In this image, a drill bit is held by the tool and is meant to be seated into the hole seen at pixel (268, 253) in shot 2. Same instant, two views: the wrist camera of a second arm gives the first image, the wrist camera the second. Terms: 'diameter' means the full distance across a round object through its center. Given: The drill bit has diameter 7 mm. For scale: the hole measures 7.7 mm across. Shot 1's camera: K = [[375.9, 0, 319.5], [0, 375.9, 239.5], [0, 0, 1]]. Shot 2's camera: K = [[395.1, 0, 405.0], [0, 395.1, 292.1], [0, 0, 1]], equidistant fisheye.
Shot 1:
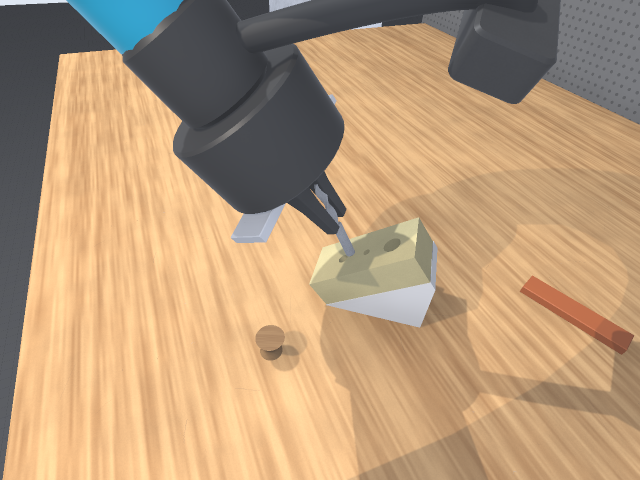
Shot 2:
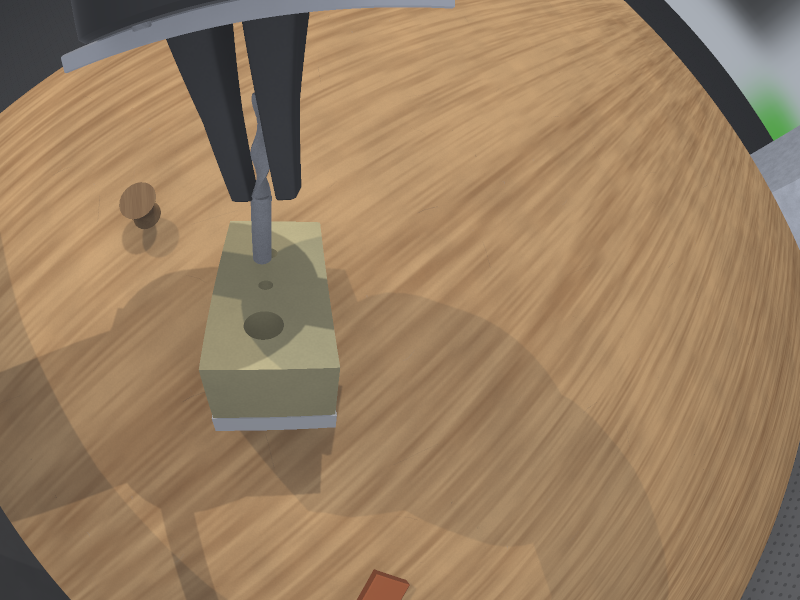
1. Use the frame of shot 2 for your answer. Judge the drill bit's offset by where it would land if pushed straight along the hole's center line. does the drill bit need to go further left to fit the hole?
no
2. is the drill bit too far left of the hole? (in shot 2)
yes
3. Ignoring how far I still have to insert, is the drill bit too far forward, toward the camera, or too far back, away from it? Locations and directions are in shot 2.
It's too far forward.
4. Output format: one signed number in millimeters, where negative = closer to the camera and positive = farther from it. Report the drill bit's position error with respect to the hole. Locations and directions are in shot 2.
-9.7
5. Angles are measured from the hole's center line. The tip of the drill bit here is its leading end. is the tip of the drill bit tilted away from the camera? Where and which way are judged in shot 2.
yes
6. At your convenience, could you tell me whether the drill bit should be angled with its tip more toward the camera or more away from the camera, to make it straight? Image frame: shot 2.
Toward
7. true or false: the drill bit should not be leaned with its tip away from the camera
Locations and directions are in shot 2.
true
